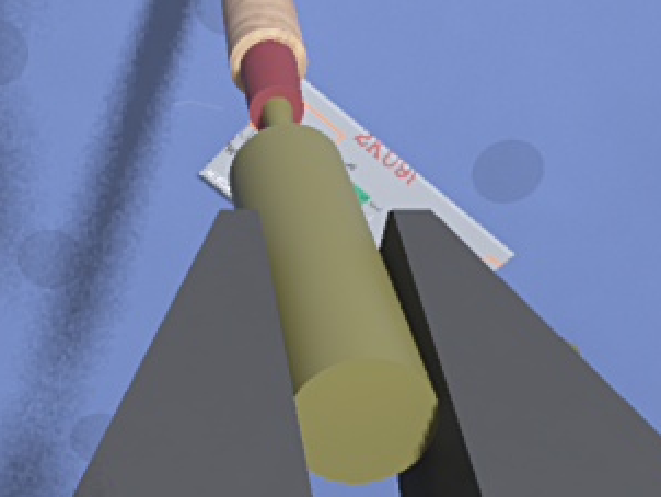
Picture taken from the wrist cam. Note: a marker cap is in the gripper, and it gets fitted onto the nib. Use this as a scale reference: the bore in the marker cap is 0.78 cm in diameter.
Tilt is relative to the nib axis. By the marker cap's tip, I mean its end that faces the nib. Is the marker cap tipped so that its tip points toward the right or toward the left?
Its tip points toward the left.

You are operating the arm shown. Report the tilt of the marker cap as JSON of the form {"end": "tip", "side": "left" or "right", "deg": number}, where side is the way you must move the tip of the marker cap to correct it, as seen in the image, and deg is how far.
{"end": "tip", "side": "right", "deg": 3.0}

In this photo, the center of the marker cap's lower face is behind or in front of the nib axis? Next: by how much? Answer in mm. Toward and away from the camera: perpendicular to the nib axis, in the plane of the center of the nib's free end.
0.4 mm in front

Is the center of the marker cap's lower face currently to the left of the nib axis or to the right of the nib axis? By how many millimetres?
0.2 mm left

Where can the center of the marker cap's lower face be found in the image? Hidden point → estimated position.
[285, 174]

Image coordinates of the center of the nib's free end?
[282, 143]

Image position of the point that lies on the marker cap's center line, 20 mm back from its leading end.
[318, 281]

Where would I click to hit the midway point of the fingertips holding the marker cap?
[316, 240]

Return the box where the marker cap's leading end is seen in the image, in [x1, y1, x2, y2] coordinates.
[228, 122, 343, 225]

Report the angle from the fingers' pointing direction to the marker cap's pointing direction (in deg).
18.5

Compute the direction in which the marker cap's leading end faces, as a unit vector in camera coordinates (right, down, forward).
[0.00, -0.50, 0.87]

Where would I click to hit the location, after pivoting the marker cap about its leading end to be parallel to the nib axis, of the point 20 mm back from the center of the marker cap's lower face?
[305, 281]

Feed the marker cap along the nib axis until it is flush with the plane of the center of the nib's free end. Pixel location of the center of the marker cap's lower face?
[279, 140]
